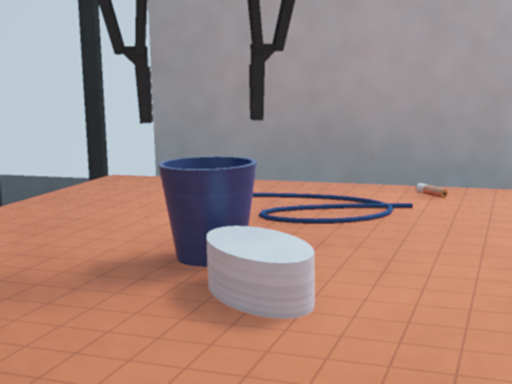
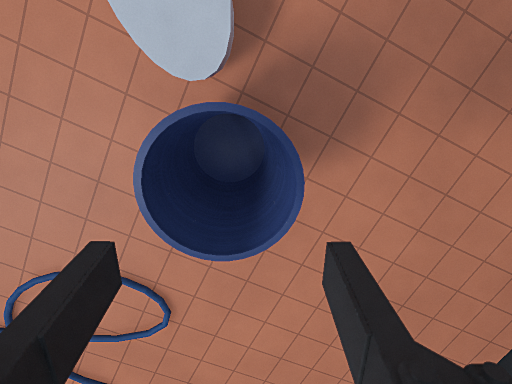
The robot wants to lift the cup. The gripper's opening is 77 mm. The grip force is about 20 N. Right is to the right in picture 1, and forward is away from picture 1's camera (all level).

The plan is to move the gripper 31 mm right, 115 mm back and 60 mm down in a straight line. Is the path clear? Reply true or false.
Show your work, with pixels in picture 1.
Path of the gripper's tip: (201, 121) to (239, 228)
Height above the table: 106 mm to 46 mm
Nothing is in the way.
Answer: true
